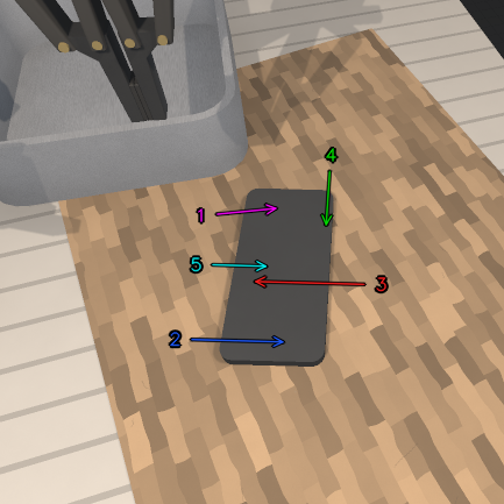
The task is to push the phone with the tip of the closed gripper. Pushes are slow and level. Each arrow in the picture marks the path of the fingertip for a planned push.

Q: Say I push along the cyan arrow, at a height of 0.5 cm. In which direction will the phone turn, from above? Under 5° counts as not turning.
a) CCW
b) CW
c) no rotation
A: c
